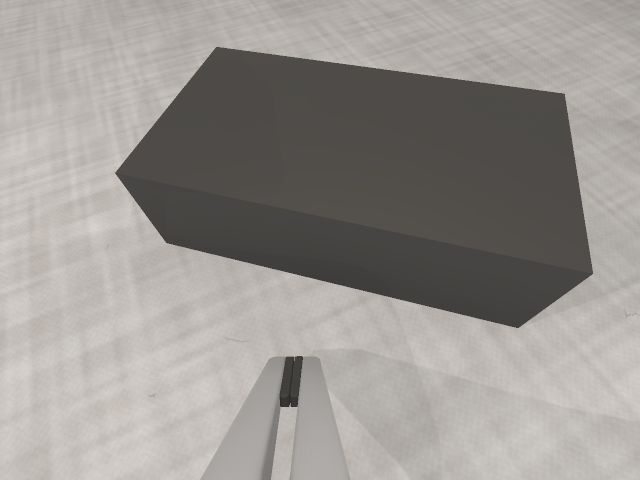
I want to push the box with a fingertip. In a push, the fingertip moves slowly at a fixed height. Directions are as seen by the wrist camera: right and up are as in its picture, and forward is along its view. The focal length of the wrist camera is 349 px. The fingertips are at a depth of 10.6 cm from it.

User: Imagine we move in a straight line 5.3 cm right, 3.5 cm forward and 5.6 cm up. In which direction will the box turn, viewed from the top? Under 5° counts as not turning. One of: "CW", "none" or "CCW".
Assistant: CCW

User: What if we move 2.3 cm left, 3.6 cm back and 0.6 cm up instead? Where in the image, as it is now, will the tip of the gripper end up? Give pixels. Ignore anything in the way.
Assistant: (166, 393)

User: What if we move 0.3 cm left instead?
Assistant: (284, 361)
